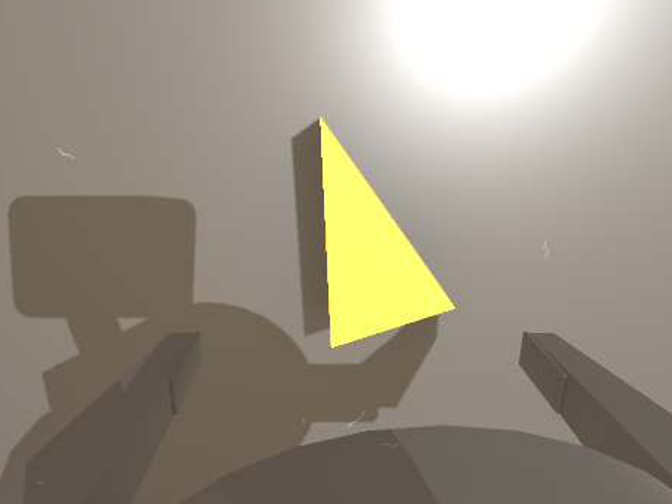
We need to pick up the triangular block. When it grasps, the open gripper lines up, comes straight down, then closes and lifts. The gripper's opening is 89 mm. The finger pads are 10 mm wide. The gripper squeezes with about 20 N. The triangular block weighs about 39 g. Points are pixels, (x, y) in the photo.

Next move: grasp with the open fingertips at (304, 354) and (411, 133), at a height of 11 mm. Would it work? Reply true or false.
true
